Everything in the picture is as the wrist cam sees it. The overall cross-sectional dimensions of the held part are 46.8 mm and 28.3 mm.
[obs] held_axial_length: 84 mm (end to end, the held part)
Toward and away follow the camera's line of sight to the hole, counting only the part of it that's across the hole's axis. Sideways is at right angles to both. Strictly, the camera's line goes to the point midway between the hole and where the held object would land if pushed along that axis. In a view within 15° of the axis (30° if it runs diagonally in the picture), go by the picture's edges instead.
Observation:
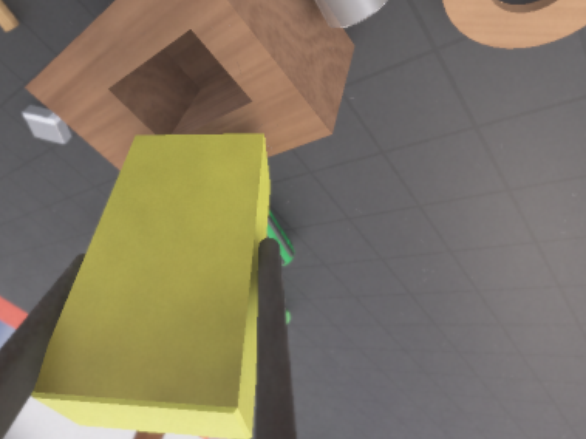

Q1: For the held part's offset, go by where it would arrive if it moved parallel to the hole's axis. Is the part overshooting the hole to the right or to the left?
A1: right
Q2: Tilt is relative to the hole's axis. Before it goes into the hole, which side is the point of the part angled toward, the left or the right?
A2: It's angled toward the left.
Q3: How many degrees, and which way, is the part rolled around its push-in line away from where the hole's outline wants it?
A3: 34° clockwise.
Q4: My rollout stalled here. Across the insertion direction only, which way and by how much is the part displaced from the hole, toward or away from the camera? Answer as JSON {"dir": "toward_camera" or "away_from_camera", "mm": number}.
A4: {"dir": "away_from_camera", "mm": 14.5}
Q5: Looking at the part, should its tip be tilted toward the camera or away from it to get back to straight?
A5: toward
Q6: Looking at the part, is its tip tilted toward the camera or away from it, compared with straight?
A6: away
